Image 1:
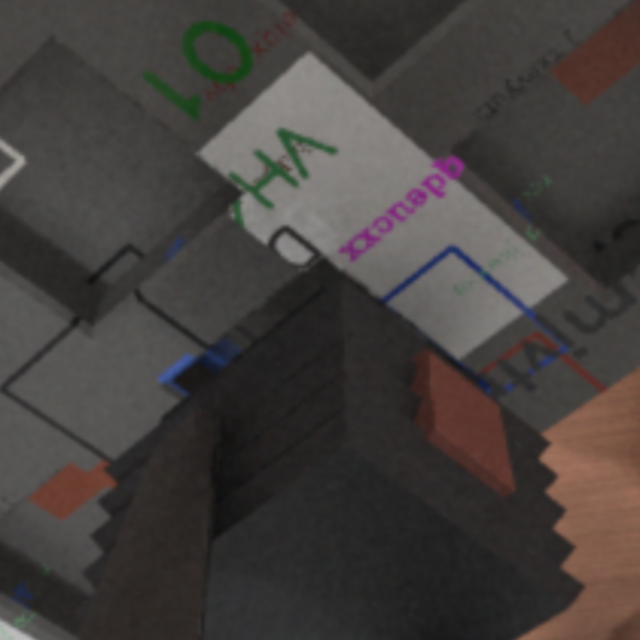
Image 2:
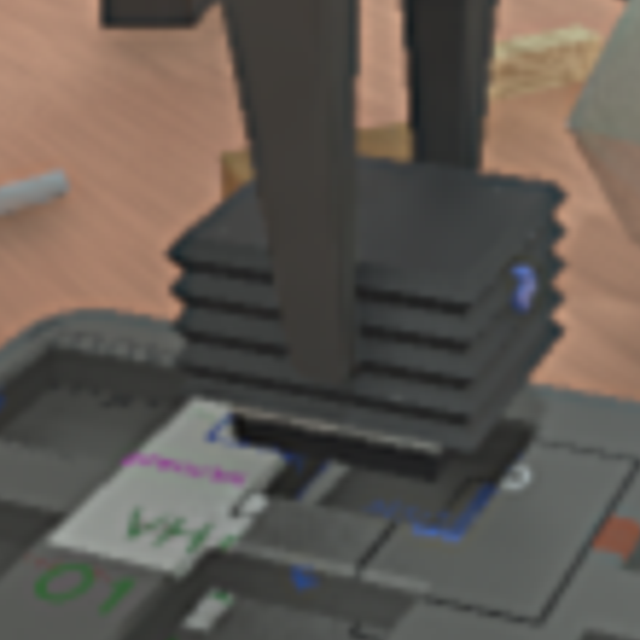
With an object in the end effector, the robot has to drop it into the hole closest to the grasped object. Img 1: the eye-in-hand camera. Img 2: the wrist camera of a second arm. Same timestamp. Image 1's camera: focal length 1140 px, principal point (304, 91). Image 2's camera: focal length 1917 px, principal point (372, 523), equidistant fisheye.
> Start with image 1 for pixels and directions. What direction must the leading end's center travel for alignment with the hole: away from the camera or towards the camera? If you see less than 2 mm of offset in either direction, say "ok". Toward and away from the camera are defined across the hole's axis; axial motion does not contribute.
away

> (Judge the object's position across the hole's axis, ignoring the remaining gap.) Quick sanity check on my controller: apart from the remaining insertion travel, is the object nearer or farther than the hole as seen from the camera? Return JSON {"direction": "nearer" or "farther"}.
{"direction": "nearer"}
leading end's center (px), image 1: (324, 408)
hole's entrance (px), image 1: (324, 385)
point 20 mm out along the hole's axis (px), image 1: (325, 507)
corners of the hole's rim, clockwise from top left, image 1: (169, 386), (323, 260), (480, 385), (325, 495)
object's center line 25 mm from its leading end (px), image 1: (326, 579)
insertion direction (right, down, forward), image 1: [0.01, -0.48, 0.88]
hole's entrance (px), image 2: (399, 456)
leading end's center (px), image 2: (377, 414)
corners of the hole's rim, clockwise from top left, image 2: (346, 391), (537, 426), (460, 531), (255, 488)
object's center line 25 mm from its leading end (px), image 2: (372, 241)
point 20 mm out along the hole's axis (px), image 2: (396, 323)
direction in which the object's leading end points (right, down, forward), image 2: [0.03, 0.85, 0.53]
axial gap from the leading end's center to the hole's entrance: 7.1 mm
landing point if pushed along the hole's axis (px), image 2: (379, 461)
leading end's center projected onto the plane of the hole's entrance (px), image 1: (324, 368)

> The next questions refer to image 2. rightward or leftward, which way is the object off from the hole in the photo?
leftward

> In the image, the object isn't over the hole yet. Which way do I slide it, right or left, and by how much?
Right, 2.8 mm
